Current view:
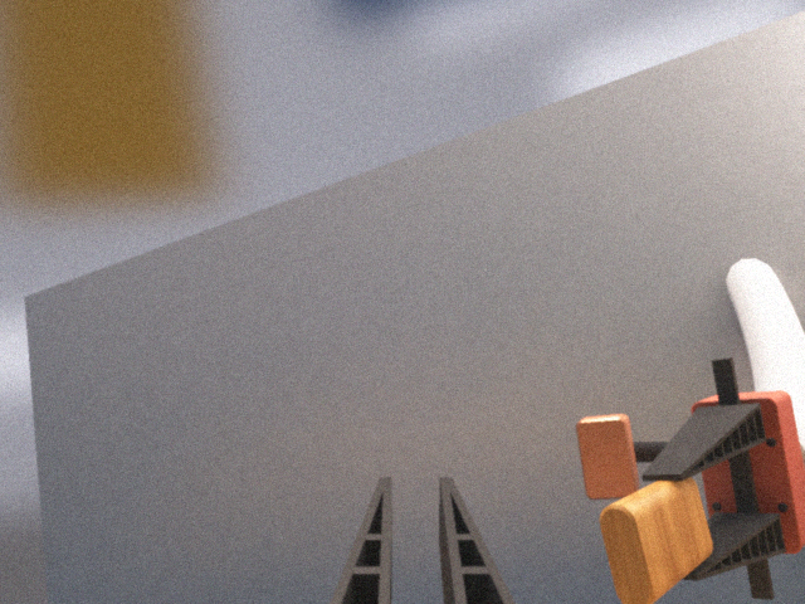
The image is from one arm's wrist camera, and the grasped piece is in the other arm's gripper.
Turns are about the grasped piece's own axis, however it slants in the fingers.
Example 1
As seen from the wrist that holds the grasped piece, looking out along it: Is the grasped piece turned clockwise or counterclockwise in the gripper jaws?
clockwise
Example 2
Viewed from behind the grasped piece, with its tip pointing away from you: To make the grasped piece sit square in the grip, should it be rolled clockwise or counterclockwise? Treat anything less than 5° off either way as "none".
counterclockwise
